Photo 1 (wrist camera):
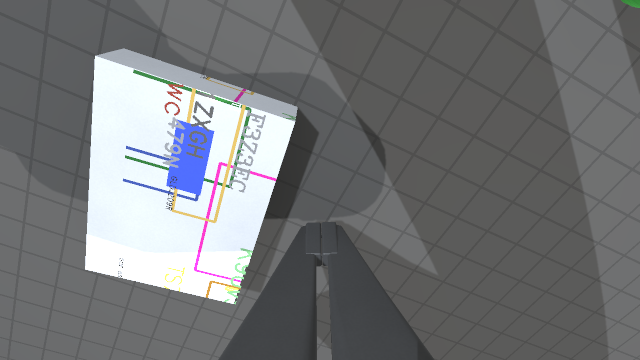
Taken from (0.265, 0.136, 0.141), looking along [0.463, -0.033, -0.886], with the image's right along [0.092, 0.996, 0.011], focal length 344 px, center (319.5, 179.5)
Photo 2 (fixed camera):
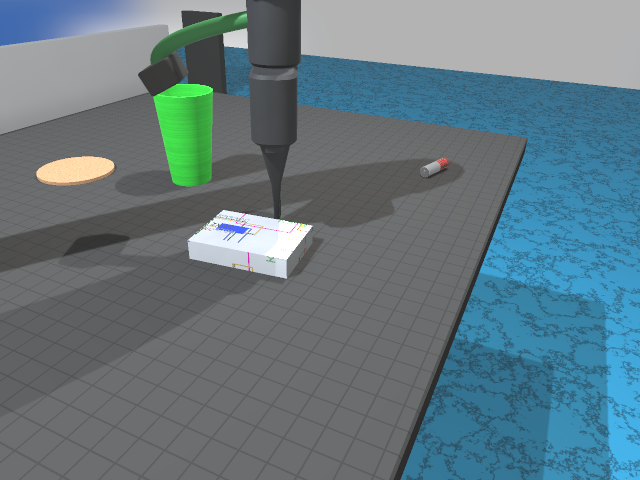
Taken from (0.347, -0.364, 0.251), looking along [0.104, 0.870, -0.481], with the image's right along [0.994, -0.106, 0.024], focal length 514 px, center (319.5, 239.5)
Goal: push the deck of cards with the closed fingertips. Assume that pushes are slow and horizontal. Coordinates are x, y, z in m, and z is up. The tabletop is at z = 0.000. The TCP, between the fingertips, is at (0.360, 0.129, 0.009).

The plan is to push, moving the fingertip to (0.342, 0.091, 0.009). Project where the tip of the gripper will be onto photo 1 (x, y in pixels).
(233, 203)

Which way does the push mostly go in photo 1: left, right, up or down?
left

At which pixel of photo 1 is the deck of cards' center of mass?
(186, 191)

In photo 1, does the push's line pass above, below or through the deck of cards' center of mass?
Through it

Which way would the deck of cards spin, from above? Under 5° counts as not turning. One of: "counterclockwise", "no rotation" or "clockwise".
no rotation

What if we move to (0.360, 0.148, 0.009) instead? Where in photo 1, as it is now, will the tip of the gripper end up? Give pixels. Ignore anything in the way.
(361, 224)

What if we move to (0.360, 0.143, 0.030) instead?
(354, 255)
